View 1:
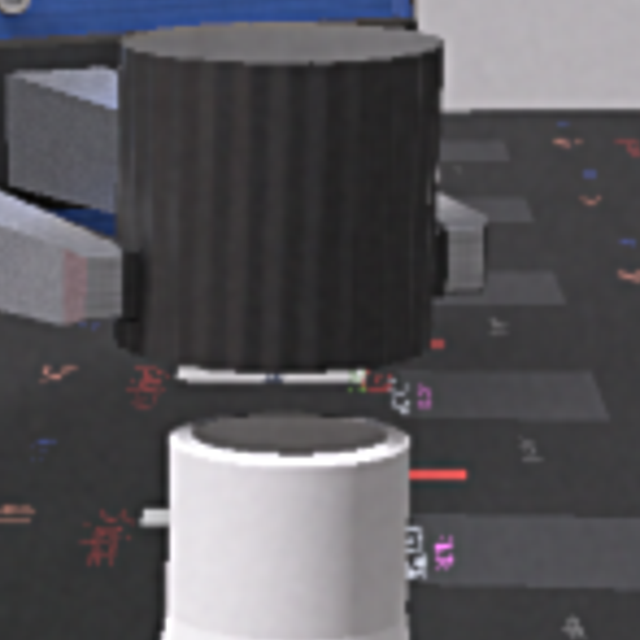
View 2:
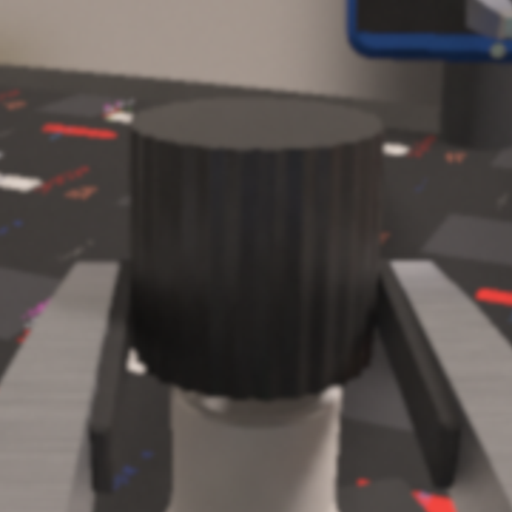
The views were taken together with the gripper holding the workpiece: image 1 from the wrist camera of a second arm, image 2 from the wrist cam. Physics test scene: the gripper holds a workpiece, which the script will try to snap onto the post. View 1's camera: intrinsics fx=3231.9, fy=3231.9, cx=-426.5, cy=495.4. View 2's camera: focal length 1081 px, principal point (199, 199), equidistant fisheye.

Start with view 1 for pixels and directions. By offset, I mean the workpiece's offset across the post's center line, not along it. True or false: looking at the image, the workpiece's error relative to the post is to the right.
False

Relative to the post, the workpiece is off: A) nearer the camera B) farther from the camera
B

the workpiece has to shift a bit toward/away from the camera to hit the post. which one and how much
toward, 5.1 mm

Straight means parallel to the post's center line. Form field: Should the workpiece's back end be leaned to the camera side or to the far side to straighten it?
The back end should be leaned 2° to the far side.

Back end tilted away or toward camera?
toward
